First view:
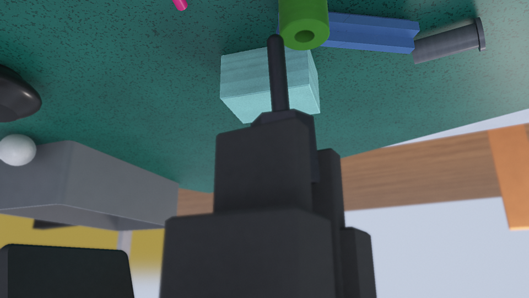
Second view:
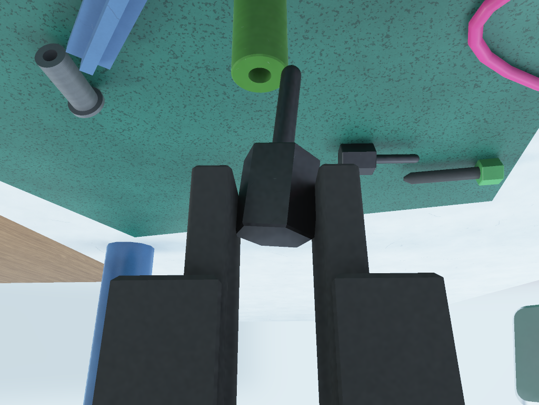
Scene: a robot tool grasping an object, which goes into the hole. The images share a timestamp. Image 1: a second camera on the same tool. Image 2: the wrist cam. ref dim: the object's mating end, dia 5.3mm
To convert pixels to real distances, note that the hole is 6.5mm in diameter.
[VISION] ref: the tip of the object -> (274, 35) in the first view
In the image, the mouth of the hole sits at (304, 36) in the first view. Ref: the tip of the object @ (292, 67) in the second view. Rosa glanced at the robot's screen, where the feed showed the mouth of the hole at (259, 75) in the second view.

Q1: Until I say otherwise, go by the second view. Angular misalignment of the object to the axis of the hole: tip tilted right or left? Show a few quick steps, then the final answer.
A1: Tip at (292, 67)
30 mm back along its center line: (280, 170)
If it were straight, that would be at (295, 171)
The difference has a component of 15.2 px left
At about 4.26 px/mm, that's 15.2 / 4.26 = 3.6 mm
Its back end leans asin(3.6 / 30) = 7° that way, so its tip points right
Final answer: right

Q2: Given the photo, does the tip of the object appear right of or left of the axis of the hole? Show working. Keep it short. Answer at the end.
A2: Tip at (292, 67), hole at (259, 75)
Gap along the axis ≈ 2.8 mm
Pushed straight in, it lands at (291, 59)
Its miss has a component of 32.1 px right
Scale that way ≈ 3.66 px/mm
Offset = 32.1 / 3.66 = 8.8 mm
Final answer: right

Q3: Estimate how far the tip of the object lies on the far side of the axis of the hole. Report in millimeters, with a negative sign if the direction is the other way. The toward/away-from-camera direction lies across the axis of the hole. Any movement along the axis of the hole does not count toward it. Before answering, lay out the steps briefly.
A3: The second view: tip at (292, 67), hole at (259, 75)
The first view: tip at (274, 35), hole at (304, 36)
Let g be the gap along the axis, d the offset away from the second view's camera, and s the offset to the right in the second view
s ≈ 8.8 mm
In the second view it looks -2.1 mm out along the axis: 0.77 g + 0.63 d - 0.03 s = -2.1
In the first view it looks -9.0 mm across the axis (right is positive): 0.93 d - 0.36 s = -9.0
Solving: g = 2.7 mm, d = -6.3 mm
Final answer: -6.3
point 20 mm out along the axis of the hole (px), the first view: (307, 92)
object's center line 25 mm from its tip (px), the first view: (280, 112)
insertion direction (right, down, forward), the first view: [-0.01, -0.94, 0.33]
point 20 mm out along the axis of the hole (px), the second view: (259, 137)
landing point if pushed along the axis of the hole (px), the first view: (274, 27)

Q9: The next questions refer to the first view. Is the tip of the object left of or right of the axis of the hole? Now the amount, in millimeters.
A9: left, 9.3 mm

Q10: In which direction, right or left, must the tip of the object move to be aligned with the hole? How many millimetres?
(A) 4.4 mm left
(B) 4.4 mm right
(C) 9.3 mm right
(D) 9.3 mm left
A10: C
